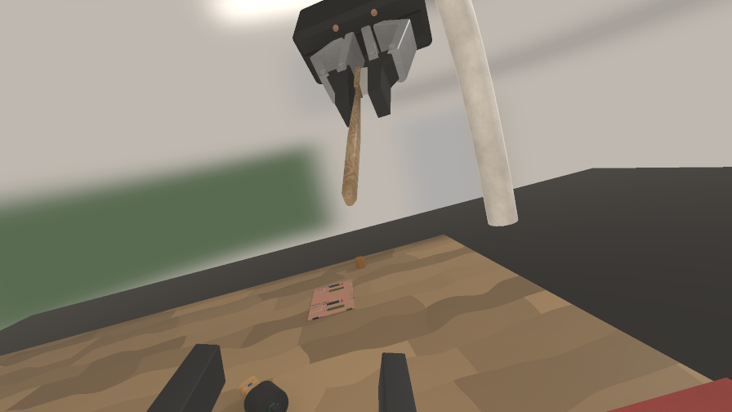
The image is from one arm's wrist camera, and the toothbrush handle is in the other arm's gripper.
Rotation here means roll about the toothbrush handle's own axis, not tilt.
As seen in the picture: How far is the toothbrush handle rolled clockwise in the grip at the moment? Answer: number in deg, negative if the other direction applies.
8
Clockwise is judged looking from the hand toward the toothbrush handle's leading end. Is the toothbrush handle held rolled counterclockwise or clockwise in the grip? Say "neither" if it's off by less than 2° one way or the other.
Counterclockwise
